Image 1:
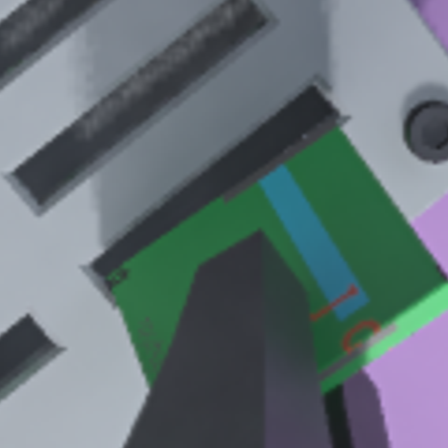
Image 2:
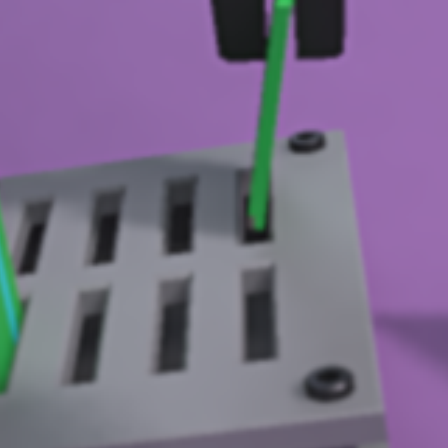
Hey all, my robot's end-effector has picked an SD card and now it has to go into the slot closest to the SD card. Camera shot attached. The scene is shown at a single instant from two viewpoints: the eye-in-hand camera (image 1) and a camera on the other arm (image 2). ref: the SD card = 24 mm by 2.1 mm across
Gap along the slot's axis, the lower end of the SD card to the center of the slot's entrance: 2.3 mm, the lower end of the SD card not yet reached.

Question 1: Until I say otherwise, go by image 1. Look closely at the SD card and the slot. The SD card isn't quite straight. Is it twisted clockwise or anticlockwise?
clockwise
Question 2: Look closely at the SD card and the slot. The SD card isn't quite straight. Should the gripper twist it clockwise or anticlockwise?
anticlockwise
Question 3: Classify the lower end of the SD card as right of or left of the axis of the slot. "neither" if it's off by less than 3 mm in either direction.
neither
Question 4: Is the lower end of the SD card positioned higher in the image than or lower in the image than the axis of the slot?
lower
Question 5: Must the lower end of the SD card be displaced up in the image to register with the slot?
yes
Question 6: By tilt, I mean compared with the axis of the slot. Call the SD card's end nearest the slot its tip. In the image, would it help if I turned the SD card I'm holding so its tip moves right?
Yes
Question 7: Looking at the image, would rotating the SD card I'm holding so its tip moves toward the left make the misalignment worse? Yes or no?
Yes
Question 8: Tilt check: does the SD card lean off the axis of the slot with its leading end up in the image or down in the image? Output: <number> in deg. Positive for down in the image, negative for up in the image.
-15
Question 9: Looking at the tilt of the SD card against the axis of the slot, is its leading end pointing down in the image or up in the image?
up
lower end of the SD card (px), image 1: [225, 204]
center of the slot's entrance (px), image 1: [216, 190]
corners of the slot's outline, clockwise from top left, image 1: [88, 266], [316, 81], [343, 116], [116, 299]
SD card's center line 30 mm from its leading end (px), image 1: [314, 370]
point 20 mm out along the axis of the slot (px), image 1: [249, 231]
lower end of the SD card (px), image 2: [258, 187]
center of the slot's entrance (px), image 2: [253, 203]
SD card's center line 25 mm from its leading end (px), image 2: [279, 19]
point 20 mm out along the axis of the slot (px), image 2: [231, 67]
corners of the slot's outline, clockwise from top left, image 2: [239, 170], [266, 166], [269, 240], [239, 244]
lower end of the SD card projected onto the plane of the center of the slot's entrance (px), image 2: [260, 202]
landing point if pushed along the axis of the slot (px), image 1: [222, 200]
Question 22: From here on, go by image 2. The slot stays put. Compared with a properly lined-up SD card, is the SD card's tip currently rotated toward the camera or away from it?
The tip is rotated 6° away from the camera.
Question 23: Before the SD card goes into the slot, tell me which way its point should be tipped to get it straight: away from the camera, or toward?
Toward
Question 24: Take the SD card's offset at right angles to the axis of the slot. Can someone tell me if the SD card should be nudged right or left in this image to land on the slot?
It should be nudged left.
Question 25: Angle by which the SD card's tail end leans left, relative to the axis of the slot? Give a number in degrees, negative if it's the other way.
-14
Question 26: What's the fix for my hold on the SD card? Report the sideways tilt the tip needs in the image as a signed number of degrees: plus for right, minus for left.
14°
